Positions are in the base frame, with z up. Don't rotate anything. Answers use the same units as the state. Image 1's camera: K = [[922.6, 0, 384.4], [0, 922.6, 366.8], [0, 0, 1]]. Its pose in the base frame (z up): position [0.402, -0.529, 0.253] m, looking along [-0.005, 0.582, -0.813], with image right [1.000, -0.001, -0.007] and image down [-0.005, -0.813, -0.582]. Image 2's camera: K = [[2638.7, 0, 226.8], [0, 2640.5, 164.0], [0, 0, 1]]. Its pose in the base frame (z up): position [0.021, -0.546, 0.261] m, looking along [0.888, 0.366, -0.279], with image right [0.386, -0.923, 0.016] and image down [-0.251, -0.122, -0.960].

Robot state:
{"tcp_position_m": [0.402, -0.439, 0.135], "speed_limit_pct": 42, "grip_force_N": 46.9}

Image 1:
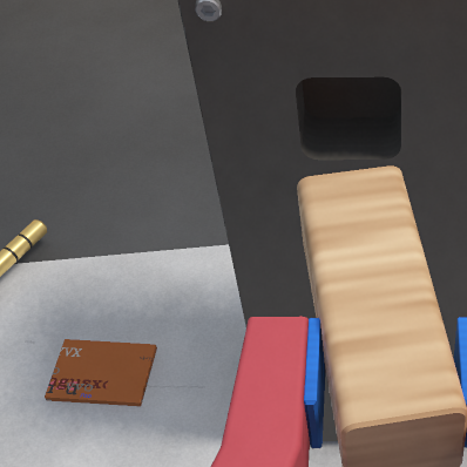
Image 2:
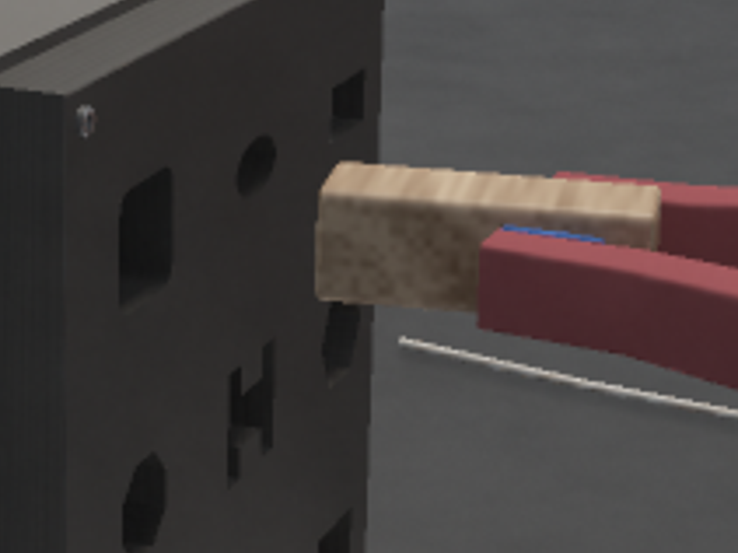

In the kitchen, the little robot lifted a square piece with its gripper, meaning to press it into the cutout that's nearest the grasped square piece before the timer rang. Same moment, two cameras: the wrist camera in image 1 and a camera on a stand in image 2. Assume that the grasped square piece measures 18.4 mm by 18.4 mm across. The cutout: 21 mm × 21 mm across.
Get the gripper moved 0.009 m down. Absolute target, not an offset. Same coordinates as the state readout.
[0.402, -0.439, 0.126]
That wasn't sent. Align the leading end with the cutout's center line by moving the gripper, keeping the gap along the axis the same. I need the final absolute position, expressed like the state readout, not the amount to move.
[0.401, -0.439, 0.129]
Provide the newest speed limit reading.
42%
